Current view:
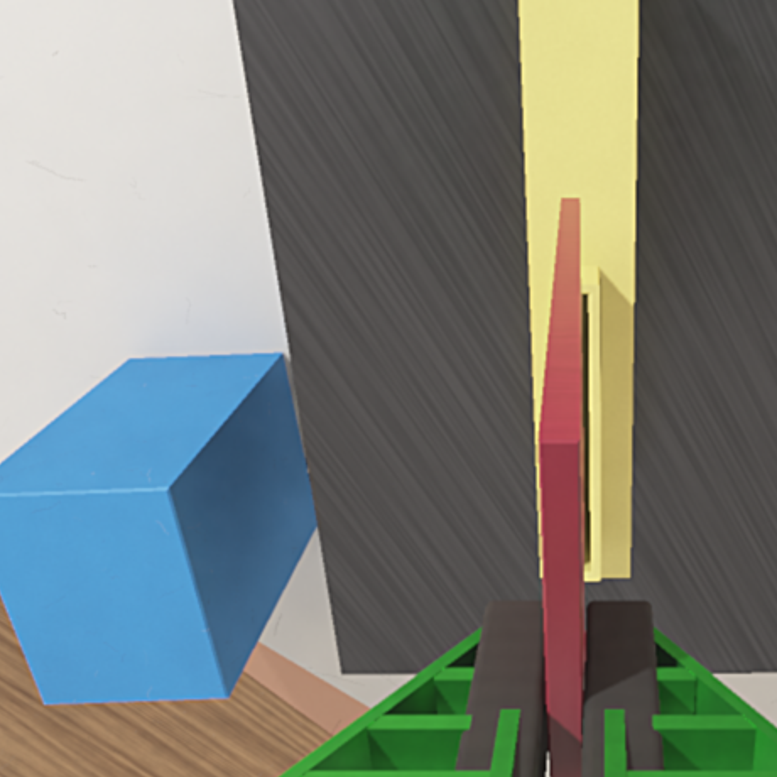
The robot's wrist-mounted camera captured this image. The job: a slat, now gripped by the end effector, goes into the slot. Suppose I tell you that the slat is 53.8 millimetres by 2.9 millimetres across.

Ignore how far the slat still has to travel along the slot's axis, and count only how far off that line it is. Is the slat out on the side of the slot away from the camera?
No

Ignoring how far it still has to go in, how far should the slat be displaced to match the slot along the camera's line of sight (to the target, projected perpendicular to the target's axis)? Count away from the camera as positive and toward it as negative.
+17.4 mm

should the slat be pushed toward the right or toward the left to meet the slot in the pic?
toward the right

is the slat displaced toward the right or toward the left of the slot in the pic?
toward the left
